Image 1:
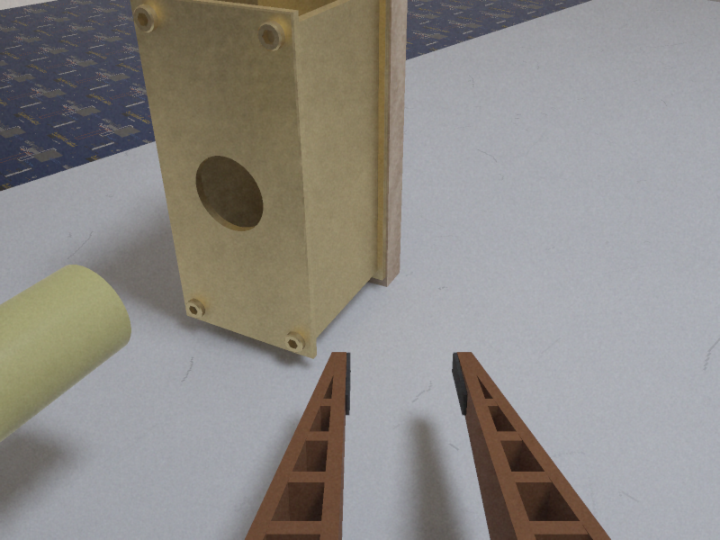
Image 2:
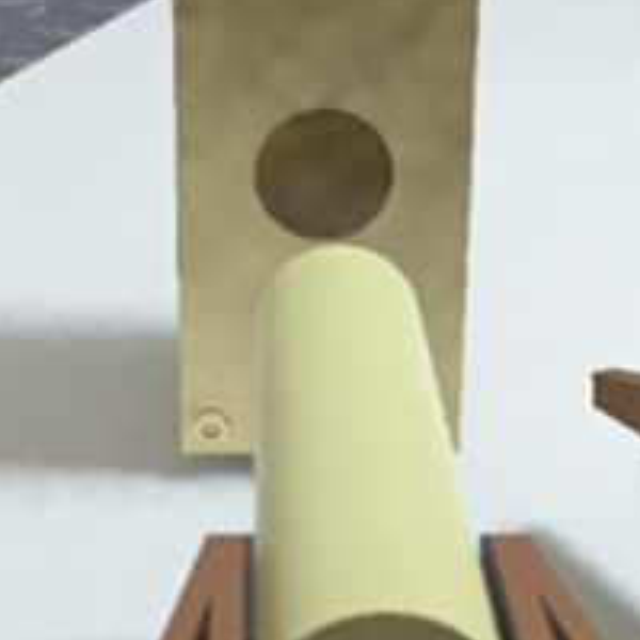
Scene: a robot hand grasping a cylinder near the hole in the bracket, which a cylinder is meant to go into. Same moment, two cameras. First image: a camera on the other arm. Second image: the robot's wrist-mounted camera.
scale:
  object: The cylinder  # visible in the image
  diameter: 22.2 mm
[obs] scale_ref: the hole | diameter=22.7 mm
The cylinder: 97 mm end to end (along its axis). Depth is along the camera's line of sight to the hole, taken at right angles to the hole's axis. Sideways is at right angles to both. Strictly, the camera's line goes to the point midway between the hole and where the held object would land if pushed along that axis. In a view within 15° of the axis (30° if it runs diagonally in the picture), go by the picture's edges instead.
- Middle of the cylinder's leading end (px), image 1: (92, 308)
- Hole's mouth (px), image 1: (228, 194)
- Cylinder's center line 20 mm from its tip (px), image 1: (18, 358)
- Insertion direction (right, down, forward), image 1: [0.46, -0.49, 0.74]
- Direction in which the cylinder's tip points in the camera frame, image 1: [0.46, -0.47, 0.75]
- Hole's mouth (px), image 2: (323, 175)
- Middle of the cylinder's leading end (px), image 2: (337, 322)
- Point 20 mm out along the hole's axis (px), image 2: (328, 215)
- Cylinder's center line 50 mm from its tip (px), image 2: (356, 483)
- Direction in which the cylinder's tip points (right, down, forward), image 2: [0.00, -0.35, 0.94]
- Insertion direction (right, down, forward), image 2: [0.00, -0.38, 0.93]
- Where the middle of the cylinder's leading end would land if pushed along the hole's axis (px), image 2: (324, 203)
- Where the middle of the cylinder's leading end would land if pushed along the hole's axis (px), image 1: (231, 209)
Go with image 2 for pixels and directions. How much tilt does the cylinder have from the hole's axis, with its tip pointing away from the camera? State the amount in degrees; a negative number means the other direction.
1
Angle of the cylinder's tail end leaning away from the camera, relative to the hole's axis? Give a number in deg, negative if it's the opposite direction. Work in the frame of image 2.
-1
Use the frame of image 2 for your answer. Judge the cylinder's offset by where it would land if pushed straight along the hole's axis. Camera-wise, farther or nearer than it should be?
Farther
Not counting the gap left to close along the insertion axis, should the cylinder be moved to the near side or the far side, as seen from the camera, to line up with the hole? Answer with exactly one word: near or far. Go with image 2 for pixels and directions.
near
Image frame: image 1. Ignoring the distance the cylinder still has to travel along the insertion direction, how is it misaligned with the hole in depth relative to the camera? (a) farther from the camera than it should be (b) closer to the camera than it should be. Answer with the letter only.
a
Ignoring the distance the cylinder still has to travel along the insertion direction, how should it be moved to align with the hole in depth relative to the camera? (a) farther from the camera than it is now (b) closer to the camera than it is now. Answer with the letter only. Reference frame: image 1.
b
